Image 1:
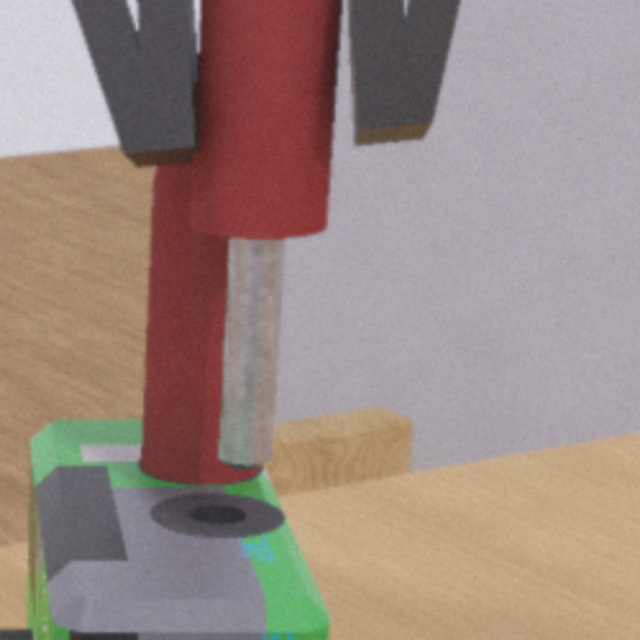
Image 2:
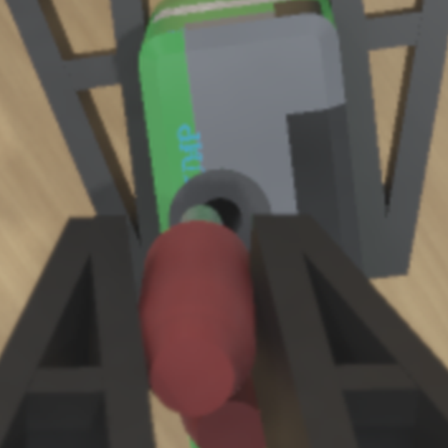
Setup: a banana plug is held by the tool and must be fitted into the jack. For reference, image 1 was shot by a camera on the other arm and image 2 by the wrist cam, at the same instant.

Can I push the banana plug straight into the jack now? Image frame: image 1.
Not yet. Shift the banana plug 2 mm to the left and 1 mm further from the camera. Then guide it straight in.
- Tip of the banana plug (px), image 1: (244, 464)
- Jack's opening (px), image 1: (217, 515)
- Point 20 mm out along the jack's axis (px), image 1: (233, 256)
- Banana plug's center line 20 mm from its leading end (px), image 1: (260, 197)
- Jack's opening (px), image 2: (219, 219)
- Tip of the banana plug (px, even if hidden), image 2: (200, 223)
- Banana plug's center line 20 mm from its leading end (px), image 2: (197, 278)
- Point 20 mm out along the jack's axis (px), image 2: (217, 272)
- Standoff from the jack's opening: 4 mm
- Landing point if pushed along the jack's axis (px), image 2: (201, 212)
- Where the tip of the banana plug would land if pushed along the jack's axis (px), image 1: (241, 519)
